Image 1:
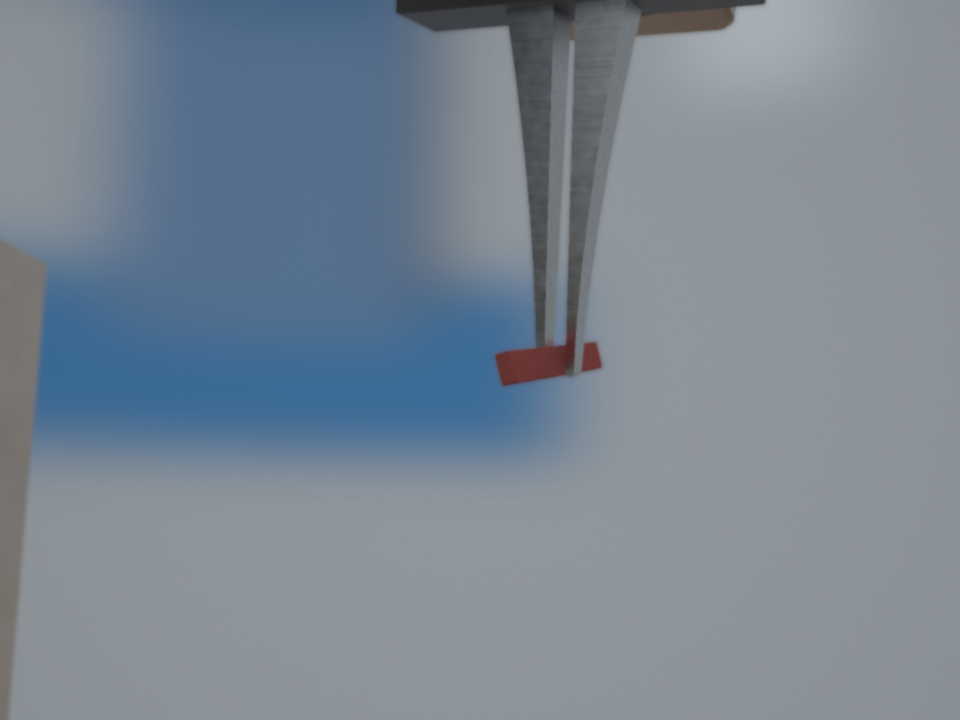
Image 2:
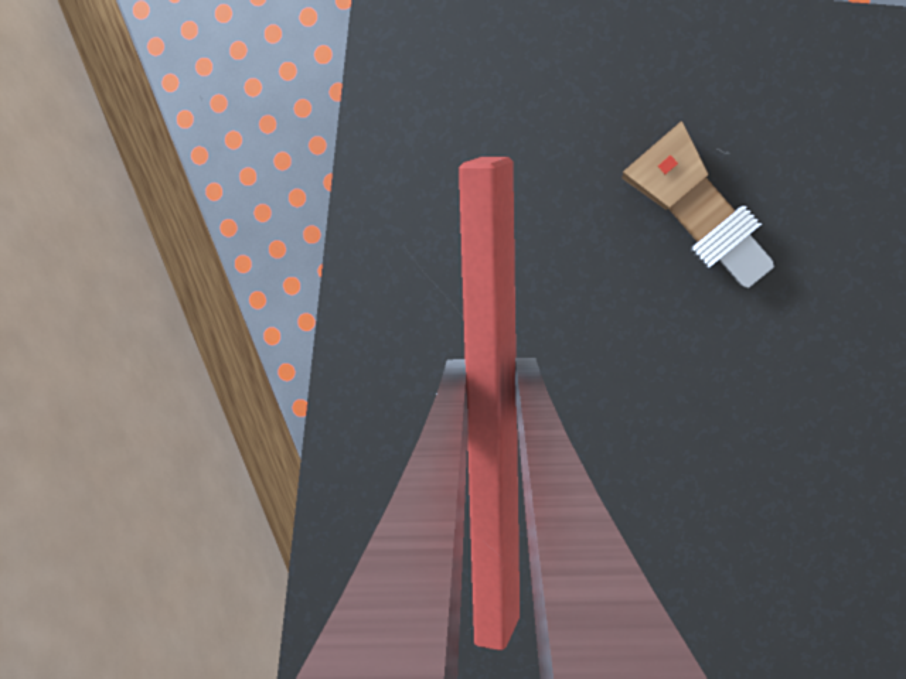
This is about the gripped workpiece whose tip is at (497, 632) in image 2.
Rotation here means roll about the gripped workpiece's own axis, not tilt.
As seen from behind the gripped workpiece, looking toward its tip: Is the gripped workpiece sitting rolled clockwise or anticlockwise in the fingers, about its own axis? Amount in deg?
17.3° clockwise
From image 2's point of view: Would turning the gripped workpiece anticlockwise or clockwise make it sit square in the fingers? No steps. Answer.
Anticlockwise
